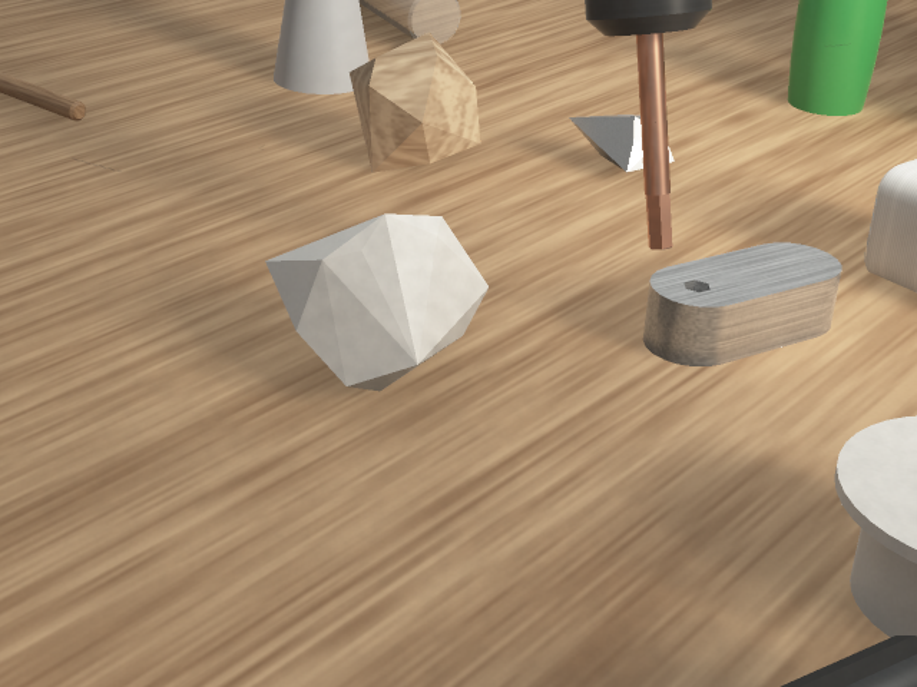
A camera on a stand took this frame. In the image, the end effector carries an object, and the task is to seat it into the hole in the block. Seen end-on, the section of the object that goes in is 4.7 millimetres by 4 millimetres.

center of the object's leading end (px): (660, 247)
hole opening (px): (697, 286)
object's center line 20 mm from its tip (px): (654, 137)
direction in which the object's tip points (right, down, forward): [0.09, 0.96, 0.27]
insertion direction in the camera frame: [-0.04, 0.87, 0.48]
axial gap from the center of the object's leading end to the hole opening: 8.0 mm
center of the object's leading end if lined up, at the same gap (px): (702, 246)
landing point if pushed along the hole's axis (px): (655, 287)

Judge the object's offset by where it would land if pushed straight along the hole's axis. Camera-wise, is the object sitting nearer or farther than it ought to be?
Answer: nearer

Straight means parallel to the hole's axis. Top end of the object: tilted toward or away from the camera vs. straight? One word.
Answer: away

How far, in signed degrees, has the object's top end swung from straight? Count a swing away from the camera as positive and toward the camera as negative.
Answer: +11.6°

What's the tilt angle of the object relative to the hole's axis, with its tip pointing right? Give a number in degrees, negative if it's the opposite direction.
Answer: 9.7

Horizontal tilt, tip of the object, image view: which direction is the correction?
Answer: Left
